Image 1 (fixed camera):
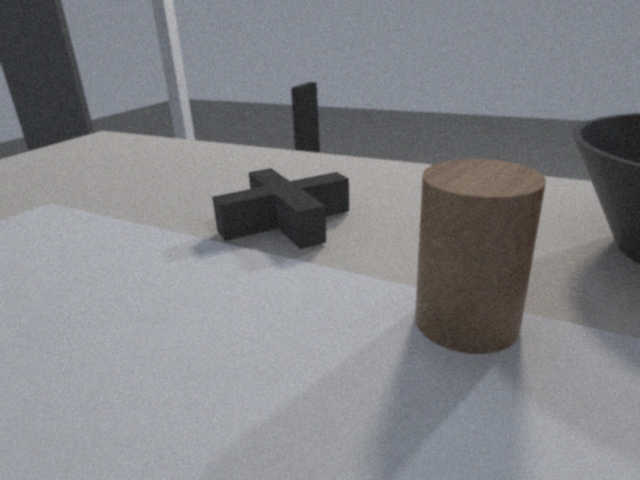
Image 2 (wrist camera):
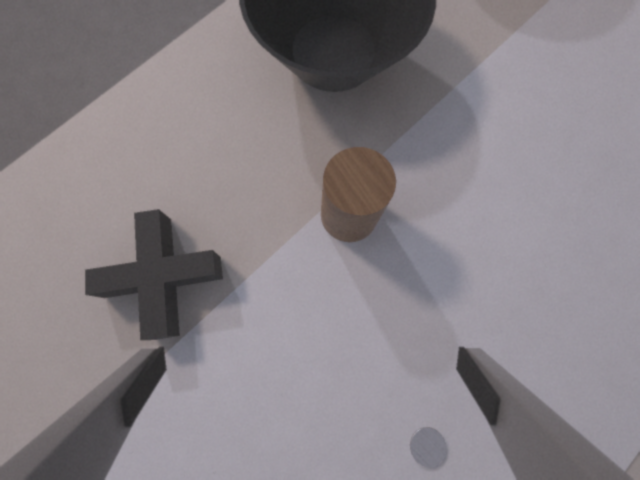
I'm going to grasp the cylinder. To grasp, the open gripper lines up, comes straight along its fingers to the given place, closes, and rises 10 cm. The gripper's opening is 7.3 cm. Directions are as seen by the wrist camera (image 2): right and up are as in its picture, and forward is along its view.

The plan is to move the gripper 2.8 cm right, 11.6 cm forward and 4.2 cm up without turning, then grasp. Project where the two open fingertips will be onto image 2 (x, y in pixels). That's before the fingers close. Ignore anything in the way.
(300, 217) and (430, 218)

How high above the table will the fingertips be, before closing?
5.9 cm

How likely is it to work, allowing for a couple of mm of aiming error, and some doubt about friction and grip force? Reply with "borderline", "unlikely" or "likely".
unlikely

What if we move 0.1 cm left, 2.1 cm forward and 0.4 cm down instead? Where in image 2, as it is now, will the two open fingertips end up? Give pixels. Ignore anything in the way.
(192, 349) and (429, 349)

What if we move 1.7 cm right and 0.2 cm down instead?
(232, 366) and (522, 365)

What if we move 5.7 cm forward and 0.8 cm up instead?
(224, 292) and (405, 292)
